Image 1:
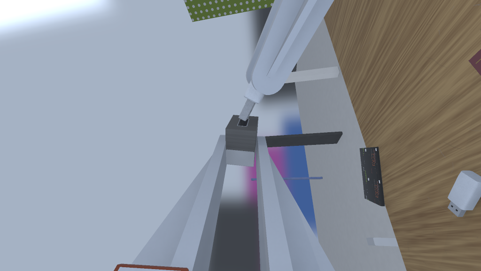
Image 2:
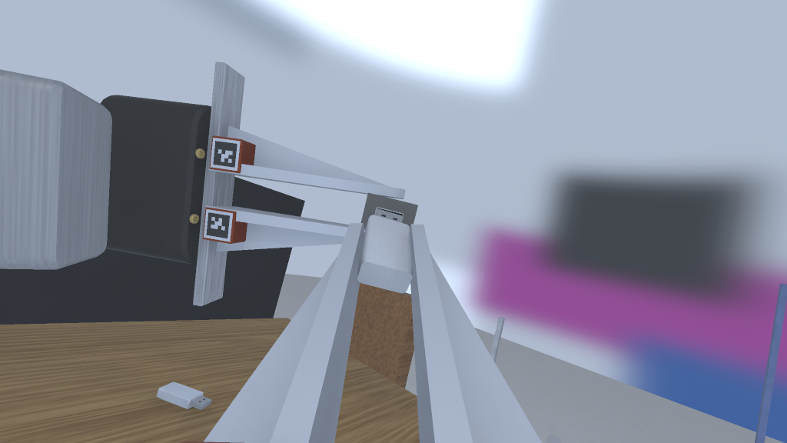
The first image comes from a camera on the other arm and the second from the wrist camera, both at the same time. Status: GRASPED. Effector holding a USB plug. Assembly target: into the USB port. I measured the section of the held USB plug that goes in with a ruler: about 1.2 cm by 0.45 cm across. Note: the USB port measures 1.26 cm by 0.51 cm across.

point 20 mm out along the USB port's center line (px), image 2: [384, 217]
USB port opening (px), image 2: [388, 216]
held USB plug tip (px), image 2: [388, 216]
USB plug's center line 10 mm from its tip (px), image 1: [250, 102]
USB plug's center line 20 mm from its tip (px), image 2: [387, 237]

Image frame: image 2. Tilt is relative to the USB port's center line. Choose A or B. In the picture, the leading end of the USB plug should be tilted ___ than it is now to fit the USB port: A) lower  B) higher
A

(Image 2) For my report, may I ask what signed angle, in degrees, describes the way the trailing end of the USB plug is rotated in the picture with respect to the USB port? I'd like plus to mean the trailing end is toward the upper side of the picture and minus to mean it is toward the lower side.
-24.6°

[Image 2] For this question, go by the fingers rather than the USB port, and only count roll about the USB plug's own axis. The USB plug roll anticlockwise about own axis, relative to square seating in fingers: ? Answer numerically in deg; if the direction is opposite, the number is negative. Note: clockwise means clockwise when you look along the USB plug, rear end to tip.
-16.5
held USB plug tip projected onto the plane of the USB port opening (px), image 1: [243, 122]
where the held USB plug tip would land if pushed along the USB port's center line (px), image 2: [388, 216]

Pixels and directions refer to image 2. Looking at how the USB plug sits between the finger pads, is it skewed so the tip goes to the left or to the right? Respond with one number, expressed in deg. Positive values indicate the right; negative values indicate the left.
0.0

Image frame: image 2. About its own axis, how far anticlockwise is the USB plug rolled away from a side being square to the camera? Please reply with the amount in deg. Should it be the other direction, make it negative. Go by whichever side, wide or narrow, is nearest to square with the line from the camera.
-14.3
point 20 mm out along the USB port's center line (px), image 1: [244, 88]

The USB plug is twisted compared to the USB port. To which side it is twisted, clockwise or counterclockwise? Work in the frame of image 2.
Clockwise

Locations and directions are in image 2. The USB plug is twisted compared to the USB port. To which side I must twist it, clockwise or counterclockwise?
Counterclockwise
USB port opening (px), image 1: [243, 122]

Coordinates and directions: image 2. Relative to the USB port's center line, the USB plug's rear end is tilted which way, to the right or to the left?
right

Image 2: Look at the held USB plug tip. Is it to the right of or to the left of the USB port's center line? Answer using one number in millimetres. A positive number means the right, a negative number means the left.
0
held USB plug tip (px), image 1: [243, 118]
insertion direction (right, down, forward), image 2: [0.08, -0.07, 0.99]
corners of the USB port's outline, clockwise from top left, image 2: [377, 207], [402, 214], [400, 224], [374, 218]

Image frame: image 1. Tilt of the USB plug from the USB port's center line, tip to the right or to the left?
left

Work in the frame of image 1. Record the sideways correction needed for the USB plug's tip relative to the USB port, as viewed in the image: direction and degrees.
Right, 23.9°
